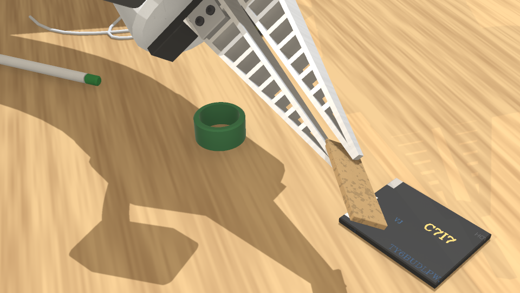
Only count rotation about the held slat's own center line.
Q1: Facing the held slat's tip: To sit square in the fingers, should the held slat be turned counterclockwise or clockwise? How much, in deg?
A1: 20° clockwise
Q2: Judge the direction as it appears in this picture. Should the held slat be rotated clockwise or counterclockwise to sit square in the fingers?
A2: Clockwise
